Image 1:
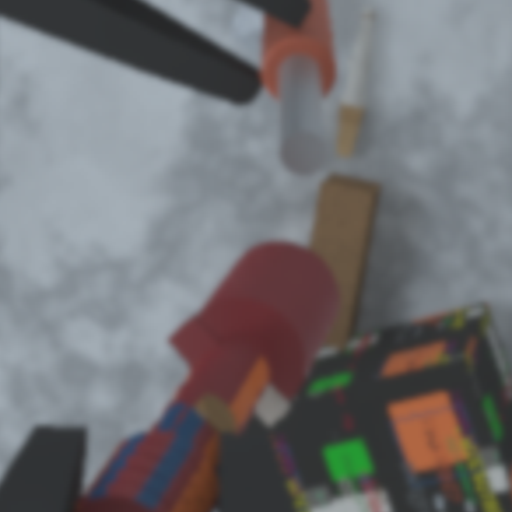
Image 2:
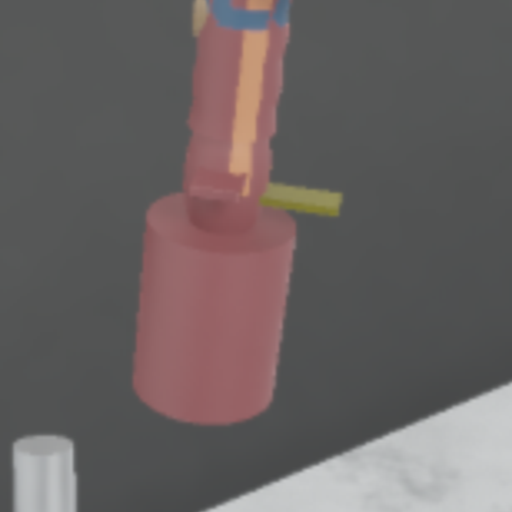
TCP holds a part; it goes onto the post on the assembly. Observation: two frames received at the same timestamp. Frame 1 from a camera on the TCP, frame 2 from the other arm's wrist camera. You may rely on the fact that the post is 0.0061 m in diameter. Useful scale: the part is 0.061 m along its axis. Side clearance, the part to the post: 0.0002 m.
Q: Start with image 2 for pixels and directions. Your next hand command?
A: Swing the part's back end 4.0° left and 14.4° away from the camera, pivoting on its leading end. Move the part 16.5 mm left and 7.2 mm toward the camera. Then slide it straight on.
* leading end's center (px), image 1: [284, 293]
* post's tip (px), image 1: [303, 153]
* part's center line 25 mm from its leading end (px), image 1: [231, 377]
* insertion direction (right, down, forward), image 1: [0.07, -0.31, 0.95]
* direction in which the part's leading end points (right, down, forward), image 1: [0.31, -0.24, 0.92]
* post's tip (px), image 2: [43, 445]
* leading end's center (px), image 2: [202, 388]
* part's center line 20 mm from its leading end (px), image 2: [222, 214]
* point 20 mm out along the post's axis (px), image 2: [39, 251]
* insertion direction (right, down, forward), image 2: [0.01, 0.95, 0.31]
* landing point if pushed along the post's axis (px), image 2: [202, 422]
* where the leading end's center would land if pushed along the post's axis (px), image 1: [284, 279]

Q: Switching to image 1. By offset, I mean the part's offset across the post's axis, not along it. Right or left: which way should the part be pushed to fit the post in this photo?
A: It should be pushed to the right.

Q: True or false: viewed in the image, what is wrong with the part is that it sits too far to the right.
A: False
